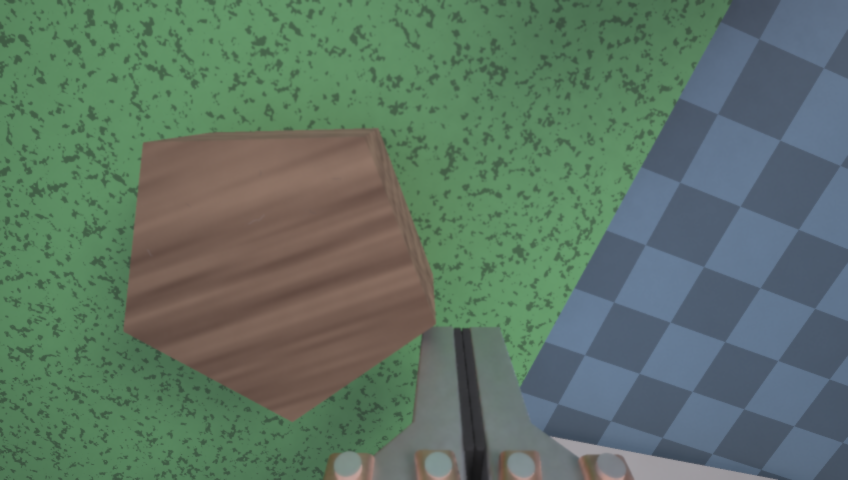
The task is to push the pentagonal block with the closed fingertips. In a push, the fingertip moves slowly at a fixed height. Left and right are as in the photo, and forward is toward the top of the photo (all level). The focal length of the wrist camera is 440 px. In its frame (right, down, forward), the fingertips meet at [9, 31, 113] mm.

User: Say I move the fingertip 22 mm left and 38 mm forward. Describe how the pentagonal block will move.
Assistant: It slides, and turns counterclockwise by about 45° (seen from above).

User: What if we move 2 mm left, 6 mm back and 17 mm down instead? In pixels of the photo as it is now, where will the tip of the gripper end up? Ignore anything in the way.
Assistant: [447, 343]

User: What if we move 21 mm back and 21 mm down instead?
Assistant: [452, 381]

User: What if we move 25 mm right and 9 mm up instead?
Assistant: [565, 380]

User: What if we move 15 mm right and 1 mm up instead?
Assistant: [517, 360]

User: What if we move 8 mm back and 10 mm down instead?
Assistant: [455, 364]
